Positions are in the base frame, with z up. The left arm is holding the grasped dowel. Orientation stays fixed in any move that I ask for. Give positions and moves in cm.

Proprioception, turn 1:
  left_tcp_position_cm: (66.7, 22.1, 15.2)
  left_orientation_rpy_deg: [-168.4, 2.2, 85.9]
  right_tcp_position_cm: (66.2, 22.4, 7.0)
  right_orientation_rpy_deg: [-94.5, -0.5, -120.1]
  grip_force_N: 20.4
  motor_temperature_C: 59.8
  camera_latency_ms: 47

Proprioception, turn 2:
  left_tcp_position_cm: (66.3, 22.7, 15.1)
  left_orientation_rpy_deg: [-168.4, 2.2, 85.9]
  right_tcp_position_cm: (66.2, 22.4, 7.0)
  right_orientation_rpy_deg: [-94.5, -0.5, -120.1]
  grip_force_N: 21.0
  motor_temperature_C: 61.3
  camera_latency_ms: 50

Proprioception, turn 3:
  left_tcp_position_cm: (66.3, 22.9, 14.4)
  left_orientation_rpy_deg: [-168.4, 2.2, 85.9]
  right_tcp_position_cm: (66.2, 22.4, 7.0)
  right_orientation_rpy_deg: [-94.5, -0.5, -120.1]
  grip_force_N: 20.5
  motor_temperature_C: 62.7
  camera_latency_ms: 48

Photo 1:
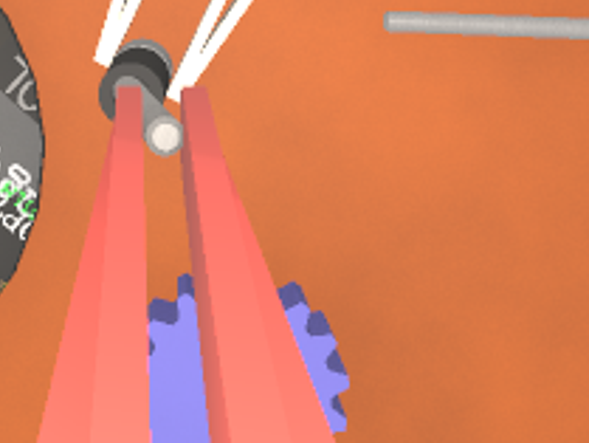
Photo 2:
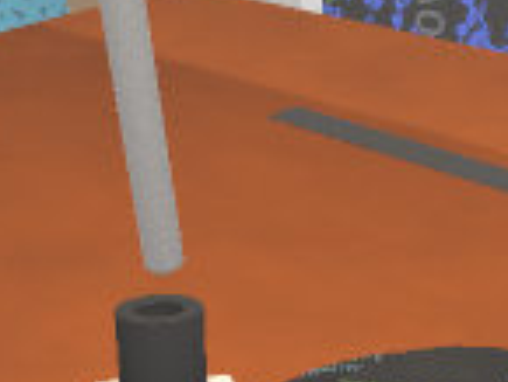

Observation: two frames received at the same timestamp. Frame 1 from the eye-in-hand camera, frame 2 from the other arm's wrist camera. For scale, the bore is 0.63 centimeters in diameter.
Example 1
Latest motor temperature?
62.7 C
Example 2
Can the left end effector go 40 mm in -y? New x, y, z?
(66.3, 18.9, 14.4)
